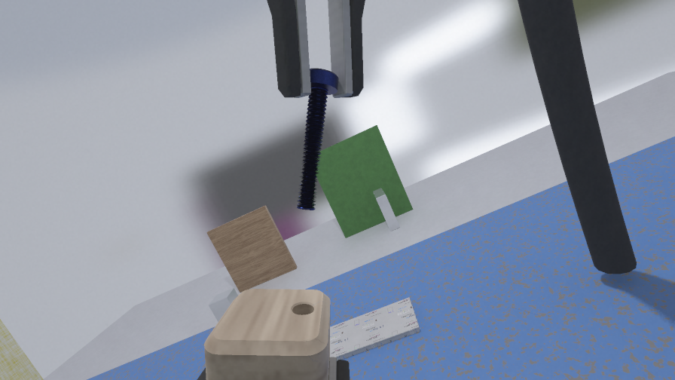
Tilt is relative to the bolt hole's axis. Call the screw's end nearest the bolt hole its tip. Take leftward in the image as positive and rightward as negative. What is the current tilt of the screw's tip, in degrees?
6°
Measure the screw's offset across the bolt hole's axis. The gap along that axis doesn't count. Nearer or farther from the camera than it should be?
nearer
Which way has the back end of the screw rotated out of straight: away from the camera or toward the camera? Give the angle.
Away from the camera, 6°
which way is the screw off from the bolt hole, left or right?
right
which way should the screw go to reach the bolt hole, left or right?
left
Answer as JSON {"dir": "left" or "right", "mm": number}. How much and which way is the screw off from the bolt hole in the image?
{"dir": "right", "mm": 0.8}
